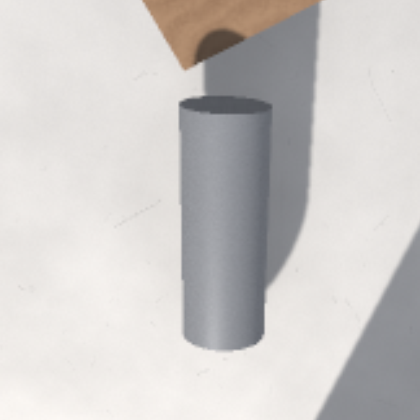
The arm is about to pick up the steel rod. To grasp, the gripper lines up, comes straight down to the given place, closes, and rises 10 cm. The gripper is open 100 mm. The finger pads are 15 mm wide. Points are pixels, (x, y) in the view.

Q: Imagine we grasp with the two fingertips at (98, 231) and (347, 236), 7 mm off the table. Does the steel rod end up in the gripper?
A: Yes
